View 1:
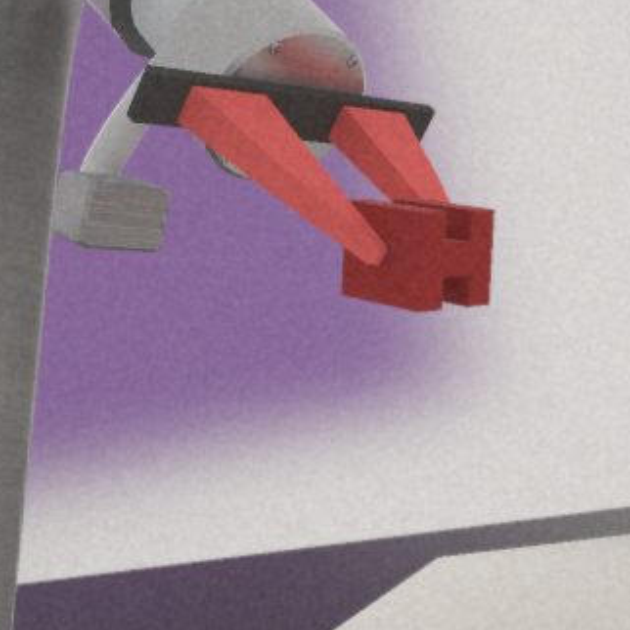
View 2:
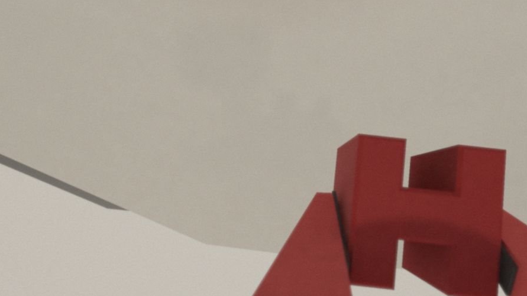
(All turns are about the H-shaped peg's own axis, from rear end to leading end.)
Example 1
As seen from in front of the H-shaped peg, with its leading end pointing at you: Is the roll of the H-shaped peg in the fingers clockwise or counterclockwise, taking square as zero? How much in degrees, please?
4° counterclockwise

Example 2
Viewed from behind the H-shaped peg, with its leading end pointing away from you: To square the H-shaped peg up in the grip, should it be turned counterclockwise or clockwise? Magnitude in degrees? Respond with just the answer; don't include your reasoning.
4° counterclockwise

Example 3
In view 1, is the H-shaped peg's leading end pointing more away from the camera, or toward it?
Toward

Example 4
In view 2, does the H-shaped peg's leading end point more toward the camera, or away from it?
Away

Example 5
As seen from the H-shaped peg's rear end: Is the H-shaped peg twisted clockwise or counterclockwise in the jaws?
Clockwise

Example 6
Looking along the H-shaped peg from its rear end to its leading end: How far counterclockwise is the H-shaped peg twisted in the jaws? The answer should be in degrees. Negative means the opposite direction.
-4
